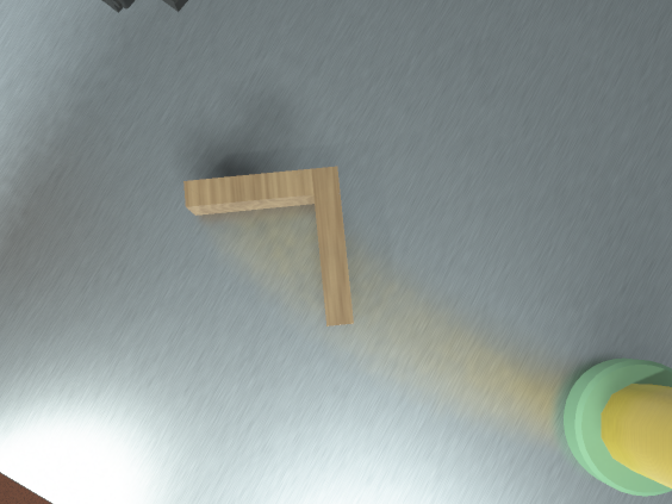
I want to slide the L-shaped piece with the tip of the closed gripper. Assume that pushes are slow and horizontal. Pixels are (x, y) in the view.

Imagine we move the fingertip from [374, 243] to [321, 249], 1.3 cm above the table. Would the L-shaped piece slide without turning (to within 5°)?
No
